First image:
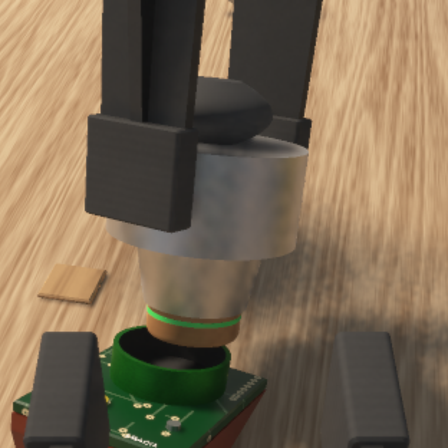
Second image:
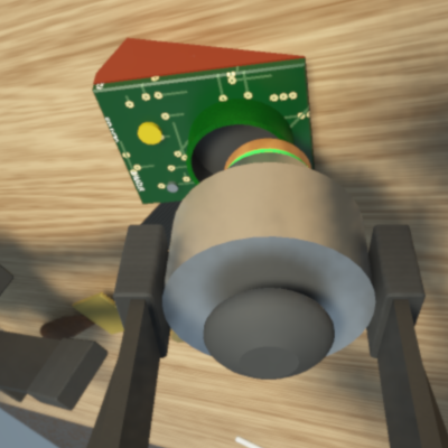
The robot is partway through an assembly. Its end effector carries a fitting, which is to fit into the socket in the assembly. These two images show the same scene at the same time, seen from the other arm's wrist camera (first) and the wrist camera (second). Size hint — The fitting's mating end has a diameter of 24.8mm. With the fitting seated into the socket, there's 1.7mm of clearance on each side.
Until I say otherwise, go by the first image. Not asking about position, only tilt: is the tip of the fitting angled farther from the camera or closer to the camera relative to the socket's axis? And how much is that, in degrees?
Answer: closer, 1.6°
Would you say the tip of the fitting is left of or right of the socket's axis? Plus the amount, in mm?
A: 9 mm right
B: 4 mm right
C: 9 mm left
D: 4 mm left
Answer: B
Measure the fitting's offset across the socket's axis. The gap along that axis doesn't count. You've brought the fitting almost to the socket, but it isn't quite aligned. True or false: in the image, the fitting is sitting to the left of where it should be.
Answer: False
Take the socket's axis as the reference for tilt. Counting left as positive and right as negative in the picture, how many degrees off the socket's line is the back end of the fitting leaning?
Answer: 3.3°
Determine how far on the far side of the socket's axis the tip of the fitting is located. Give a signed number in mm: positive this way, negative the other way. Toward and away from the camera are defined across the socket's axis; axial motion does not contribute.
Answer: 6
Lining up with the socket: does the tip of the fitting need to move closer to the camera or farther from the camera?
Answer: closer
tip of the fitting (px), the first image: (192, 331)
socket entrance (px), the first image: (172, 347)
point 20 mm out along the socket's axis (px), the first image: (183, 273)
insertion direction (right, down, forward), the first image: [-0.15, 0.88, 0.45]
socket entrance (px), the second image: (240, 165)
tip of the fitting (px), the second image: (268, 173)
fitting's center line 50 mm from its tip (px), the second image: (268, 314)
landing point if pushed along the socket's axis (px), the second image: (267, 166)
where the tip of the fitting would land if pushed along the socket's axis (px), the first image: (190, 341)
